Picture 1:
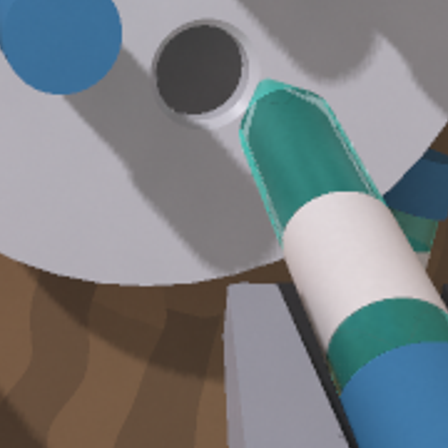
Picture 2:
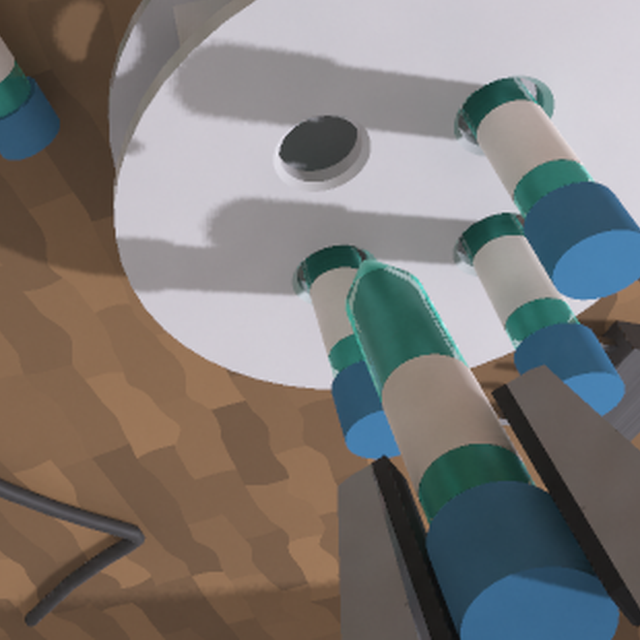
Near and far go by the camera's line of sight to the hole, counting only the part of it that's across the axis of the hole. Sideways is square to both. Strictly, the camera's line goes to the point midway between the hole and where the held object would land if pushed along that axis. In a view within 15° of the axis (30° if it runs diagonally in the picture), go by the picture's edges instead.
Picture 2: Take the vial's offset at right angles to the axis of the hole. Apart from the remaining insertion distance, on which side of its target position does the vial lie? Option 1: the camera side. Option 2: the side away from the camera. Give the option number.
2

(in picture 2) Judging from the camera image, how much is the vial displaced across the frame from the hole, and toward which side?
1 mm toward the right

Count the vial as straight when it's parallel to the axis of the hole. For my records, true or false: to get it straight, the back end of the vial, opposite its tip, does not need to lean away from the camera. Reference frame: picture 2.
False
